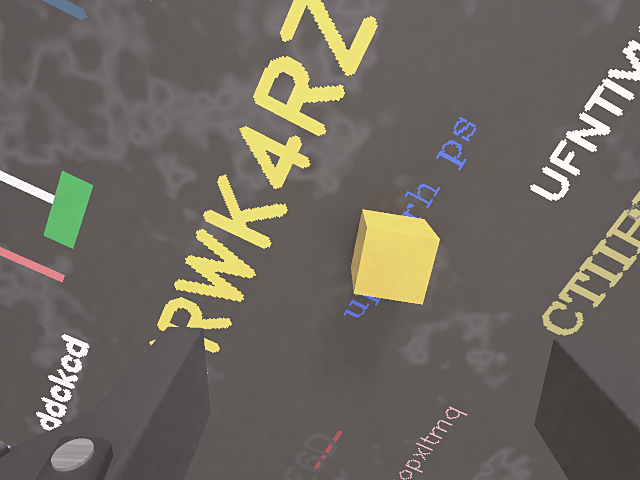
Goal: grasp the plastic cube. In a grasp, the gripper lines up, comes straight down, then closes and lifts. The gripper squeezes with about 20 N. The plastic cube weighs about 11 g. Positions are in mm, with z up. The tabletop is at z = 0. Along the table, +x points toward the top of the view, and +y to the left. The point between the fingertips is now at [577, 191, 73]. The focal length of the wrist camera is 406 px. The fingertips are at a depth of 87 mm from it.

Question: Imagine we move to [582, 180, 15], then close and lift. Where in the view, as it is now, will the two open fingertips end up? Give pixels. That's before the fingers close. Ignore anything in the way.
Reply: [288, 256] and [497, 261]

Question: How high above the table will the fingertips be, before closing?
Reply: 15 mm

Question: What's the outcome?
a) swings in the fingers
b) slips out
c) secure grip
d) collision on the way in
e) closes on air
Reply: c
